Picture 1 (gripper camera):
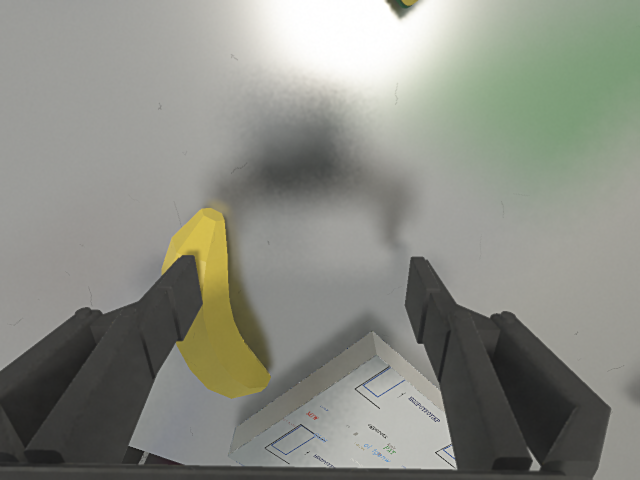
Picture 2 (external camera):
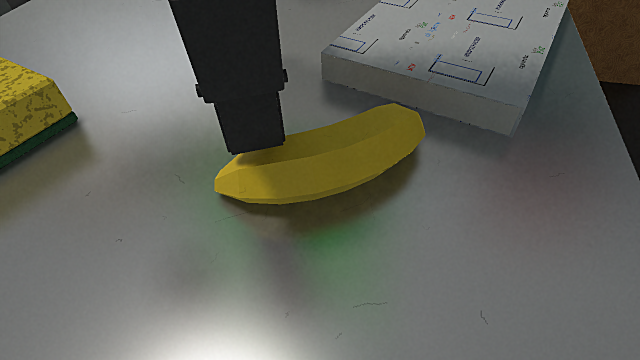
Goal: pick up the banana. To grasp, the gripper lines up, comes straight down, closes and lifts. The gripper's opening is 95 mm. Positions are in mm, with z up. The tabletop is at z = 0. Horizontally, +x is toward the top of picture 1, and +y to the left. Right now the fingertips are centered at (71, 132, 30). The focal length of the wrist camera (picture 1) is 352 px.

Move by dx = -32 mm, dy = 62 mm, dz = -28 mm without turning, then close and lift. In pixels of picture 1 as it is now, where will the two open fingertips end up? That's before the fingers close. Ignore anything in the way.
(115, 300) and (281, 301)

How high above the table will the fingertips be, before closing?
3 mm

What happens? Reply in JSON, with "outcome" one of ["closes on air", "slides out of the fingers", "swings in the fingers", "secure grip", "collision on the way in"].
{"outcome": "secure grip"}

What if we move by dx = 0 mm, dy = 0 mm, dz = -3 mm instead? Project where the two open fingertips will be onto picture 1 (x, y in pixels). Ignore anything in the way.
(201, 276) and (405, 278)

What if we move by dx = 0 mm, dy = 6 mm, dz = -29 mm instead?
(205, 251) and (384, 252)
